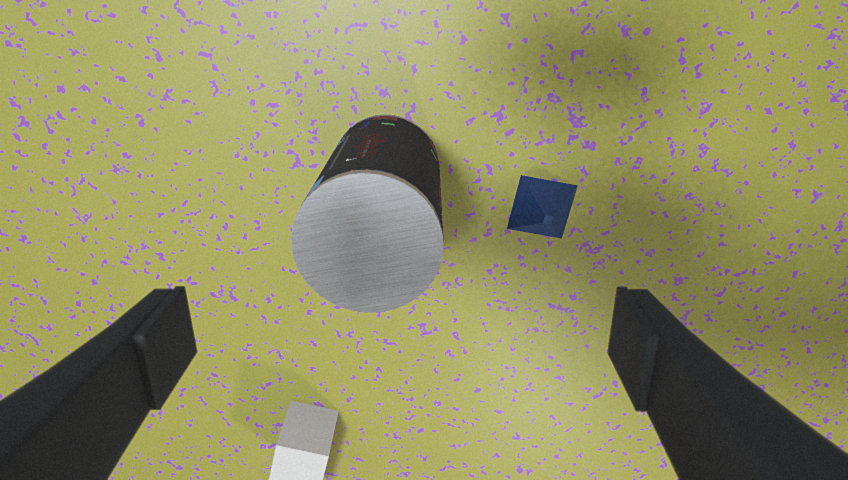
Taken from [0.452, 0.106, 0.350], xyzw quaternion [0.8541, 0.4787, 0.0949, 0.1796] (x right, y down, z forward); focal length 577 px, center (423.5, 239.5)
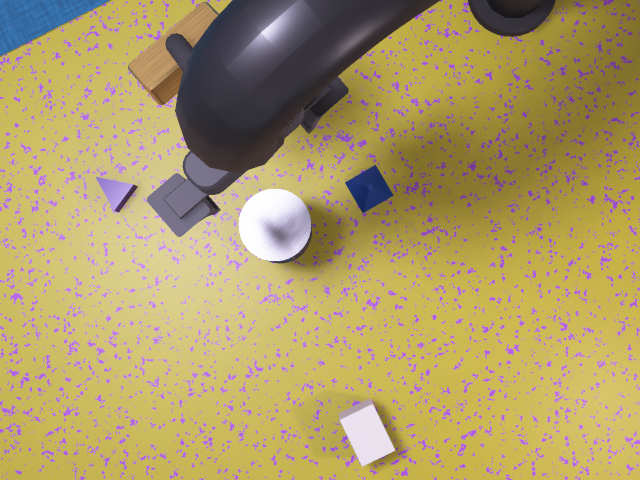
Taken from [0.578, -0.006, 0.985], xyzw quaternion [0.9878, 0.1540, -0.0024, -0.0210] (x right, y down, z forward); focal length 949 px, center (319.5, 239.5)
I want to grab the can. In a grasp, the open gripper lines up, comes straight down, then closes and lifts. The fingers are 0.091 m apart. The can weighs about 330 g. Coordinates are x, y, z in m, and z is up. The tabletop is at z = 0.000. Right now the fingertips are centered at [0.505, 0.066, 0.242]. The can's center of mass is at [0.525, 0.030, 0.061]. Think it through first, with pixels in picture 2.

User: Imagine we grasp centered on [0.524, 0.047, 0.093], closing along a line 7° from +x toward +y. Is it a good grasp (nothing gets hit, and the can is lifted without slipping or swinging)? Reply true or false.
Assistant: Open fingertips: [233, 199] and [328, 218]
Their height above the table: 0.093 m
Way in: clear.
The fingers overlap it by 0.029 m from their tips.
Width at the pads: 0.062 m
Once gripped, the pads press on it about 15° from head-on.
Weight: about 330 g
Center of mass: [277, 228], 0.018 m horizontally from the middle of where it's gripped
The pads can hold that.
Answer: true
